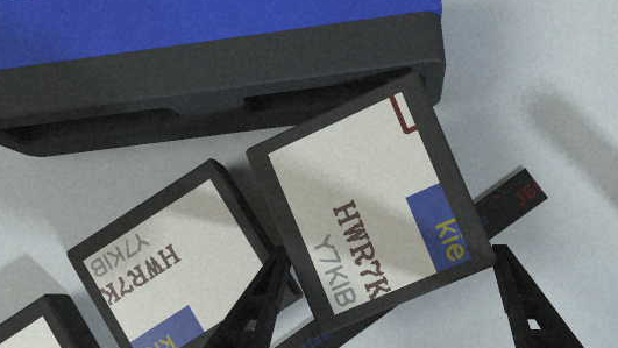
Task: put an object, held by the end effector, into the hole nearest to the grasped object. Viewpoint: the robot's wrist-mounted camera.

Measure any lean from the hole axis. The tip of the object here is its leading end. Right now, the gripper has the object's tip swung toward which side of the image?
Left
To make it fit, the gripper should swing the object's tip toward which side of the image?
Right
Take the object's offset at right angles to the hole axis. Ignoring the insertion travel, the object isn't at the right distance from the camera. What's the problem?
It's too close to the camera.
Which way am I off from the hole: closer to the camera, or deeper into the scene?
Closer to the camera.
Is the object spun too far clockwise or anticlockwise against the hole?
anticlockwise
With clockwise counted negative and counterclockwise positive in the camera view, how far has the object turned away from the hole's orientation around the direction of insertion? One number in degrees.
+5°
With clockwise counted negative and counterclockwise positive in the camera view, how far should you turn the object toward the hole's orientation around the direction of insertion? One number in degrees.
-5°
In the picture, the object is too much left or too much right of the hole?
Too much left
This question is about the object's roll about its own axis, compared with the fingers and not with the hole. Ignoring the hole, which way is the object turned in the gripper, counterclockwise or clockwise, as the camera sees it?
It's turned counterclockwise in the gripper.
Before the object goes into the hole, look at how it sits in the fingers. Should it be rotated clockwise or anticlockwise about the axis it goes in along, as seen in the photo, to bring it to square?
It should be rotated clockwise.
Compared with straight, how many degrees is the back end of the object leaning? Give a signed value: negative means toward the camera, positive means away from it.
+2°
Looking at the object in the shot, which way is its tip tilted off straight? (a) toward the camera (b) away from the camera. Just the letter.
a
